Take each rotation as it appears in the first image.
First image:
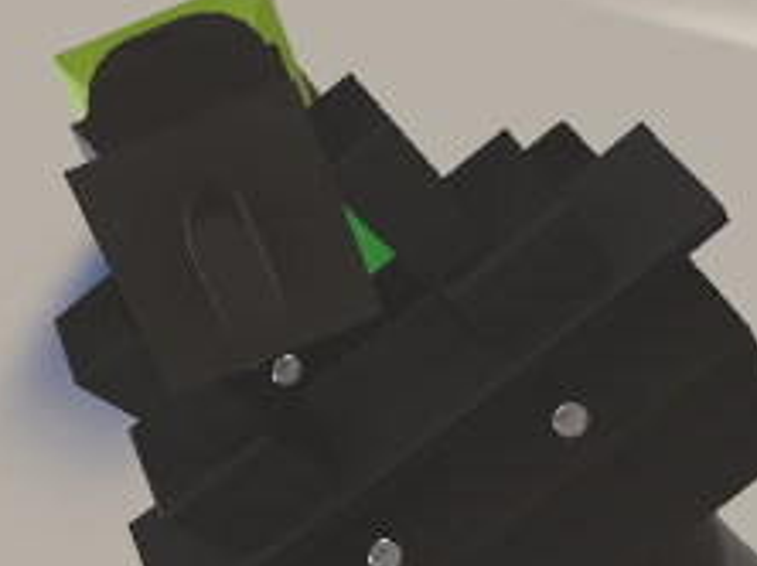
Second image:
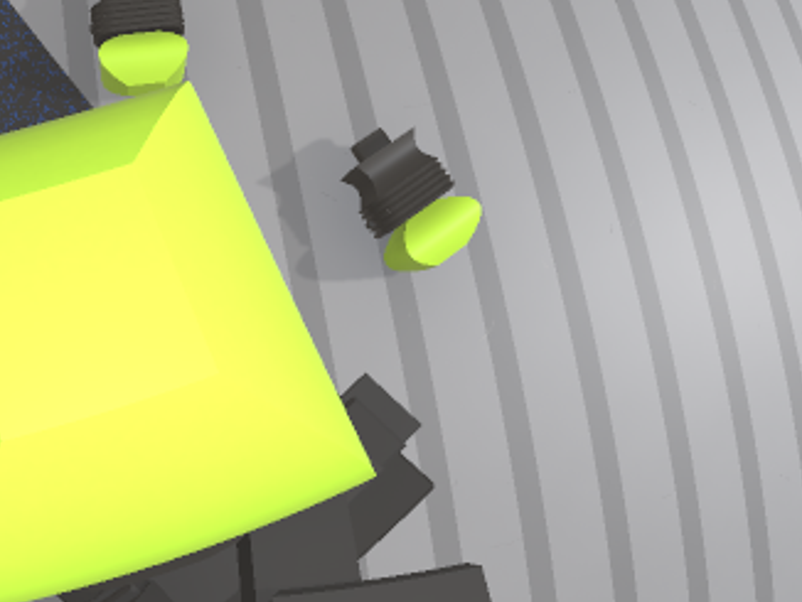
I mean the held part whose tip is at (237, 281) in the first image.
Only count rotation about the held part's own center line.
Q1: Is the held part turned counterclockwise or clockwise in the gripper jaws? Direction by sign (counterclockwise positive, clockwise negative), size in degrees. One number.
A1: -19.3
